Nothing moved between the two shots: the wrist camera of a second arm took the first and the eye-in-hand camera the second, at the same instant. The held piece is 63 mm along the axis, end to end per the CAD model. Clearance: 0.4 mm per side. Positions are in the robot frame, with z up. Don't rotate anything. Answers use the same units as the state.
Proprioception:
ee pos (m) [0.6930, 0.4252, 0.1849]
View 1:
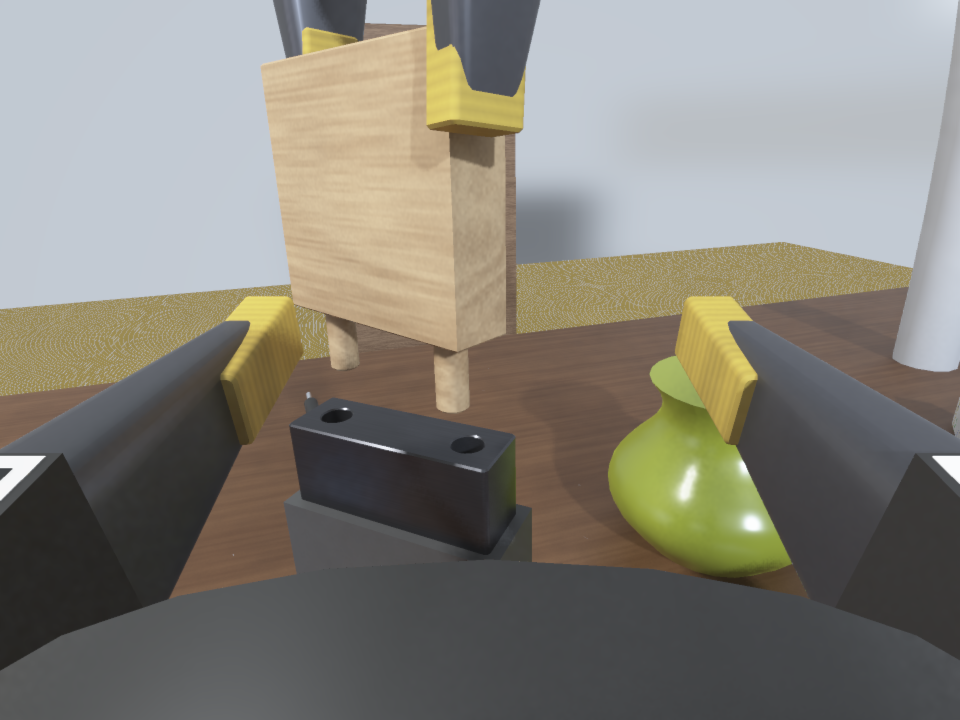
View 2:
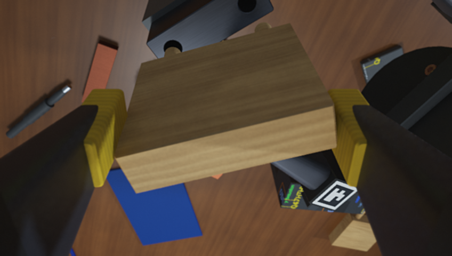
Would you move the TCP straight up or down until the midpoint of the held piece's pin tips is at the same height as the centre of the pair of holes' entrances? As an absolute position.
[0.6930, 0.4252, 0.1730]
